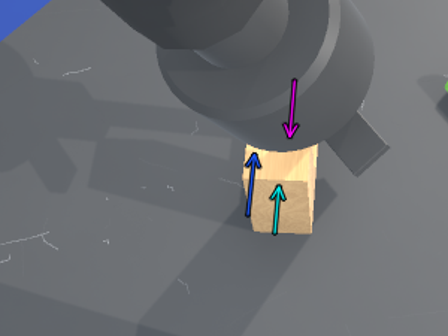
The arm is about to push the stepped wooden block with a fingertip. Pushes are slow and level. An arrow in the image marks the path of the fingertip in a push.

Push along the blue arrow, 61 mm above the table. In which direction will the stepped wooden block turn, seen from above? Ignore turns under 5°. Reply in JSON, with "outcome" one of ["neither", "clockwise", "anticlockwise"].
{"outcome": "clockwise"}
